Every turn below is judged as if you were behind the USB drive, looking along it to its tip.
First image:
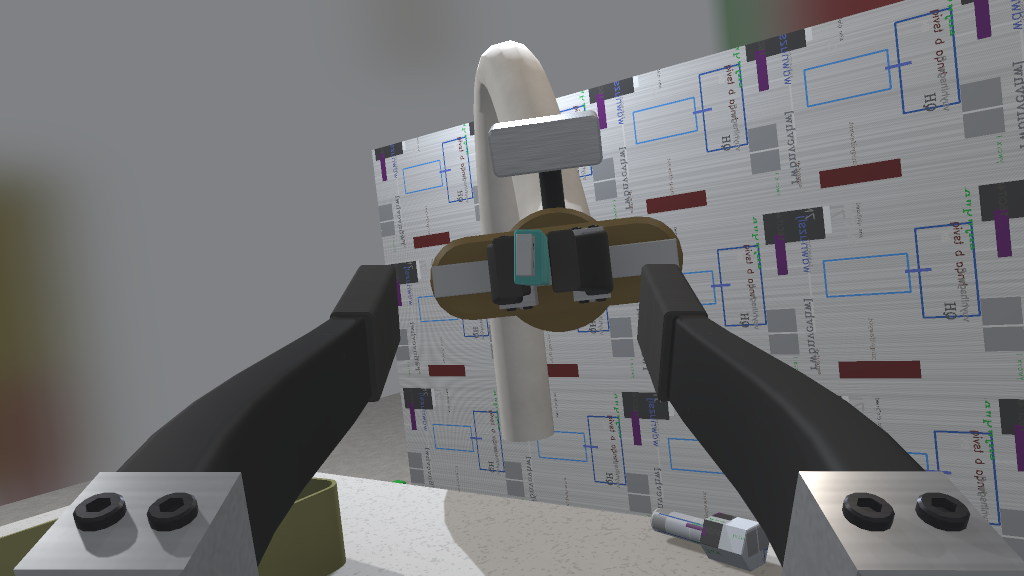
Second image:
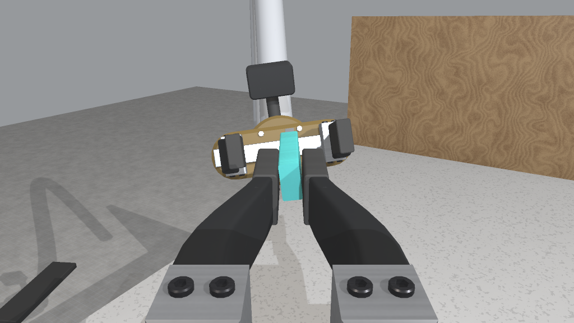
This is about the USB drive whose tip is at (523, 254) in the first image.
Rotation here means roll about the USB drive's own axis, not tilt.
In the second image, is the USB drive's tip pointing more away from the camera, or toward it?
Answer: away
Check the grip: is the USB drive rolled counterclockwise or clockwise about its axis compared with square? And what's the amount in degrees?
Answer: 6° counterclockwise
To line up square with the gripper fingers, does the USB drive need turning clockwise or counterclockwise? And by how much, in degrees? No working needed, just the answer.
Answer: 6° clockwise
